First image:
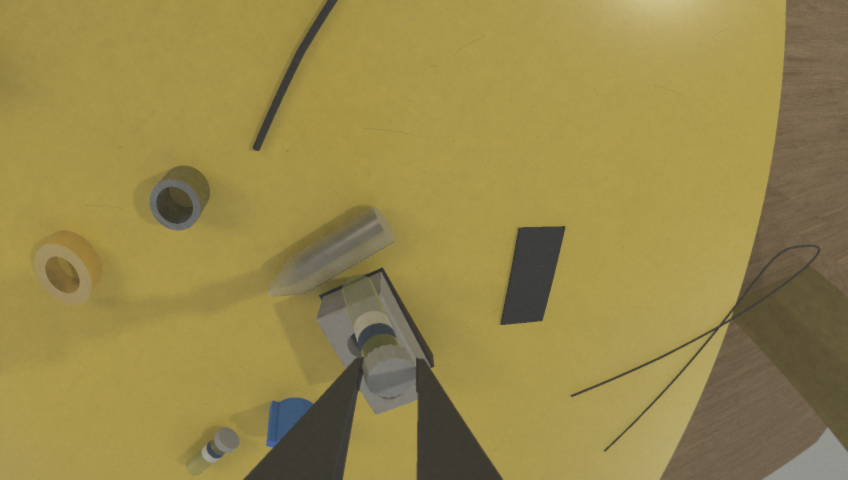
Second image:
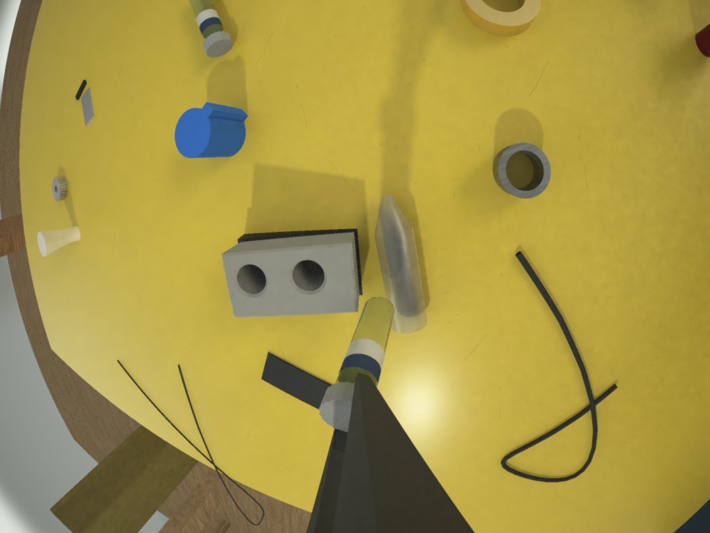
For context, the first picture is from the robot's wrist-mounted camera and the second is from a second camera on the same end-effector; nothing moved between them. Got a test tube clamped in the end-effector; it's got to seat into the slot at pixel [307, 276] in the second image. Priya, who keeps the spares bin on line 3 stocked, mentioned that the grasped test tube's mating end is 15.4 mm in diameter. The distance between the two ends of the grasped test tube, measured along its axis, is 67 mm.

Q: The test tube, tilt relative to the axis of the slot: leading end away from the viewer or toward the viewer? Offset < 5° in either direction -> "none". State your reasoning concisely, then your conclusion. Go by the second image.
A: Leading end at (379, 308)
50 mm back along its center line: (357, 382)
If it were straight, that would be at (384, 365)
The difference has a component of 24.2 px away from the viewer
At about 2.22 px/mm, that's 24.2 / 2.22 = 10.9 mm
Its tail end leans asin(10.9 / 50) = 13° that way, so its leading end points toward the viewer
Answer: Toward
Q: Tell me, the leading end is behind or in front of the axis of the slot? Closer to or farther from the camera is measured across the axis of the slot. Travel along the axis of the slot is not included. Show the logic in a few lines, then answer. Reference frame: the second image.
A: The second image: leading end at (379, 308), slot at (307, 276)
The first image: leading end at (357, 288), slot at (362, 346)
Let g be the gap along the axis, d the offset away from the second image's camera, and s the offset to the right in the second image
s ≈ 38.9 mm
In the second image it looks -2.9 mm out along the axis: 0.36 g + 0.88 d - 0.3 s = -2.9
In the first image it looks -27.7 mm out along the axis: 0.52 g - 0.23 d - 0.82 s = -27.7
Solving: g = 10.6 mm, d = 5.6 mm
Answer: Behind
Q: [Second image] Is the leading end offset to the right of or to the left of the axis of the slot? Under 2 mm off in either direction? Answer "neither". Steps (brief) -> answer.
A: Leading end at (379, 308), slot at (307, 276)
Gap along the axis ≈ 10.8 mm
Pushed straight in, it lands at (378, 300)
Its miss has a component of 74.6 px to the right
Scale that way ≈ 1.92 px/mm
Offset = 74.6 / 1.92 = 38.9 mm
Answer: Right
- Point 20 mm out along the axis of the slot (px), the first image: (361, 366)
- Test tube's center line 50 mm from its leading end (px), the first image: (381, 350)
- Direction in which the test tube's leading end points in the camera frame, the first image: [-0.30, -0.40, 0.86]
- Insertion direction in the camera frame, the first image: [-0.07, -0.30, 0.95]
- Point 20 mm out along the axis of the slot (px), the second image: (300, 290)
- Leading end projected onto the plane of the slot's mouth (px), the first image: (358, 279)
